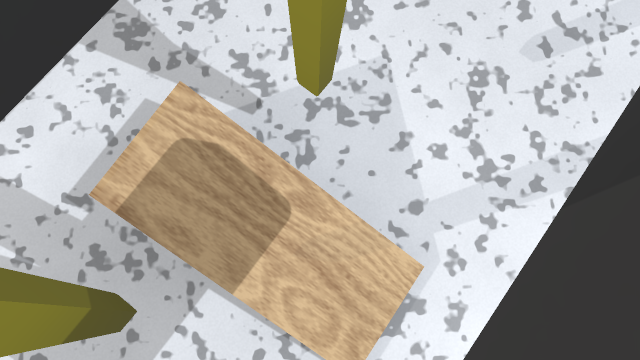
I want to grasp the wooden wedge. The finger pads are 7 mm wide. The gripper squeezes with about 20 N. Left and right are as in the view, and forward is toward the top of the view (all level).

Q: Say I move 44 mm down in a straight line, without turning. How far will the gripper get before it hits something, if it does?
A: About 40 mm
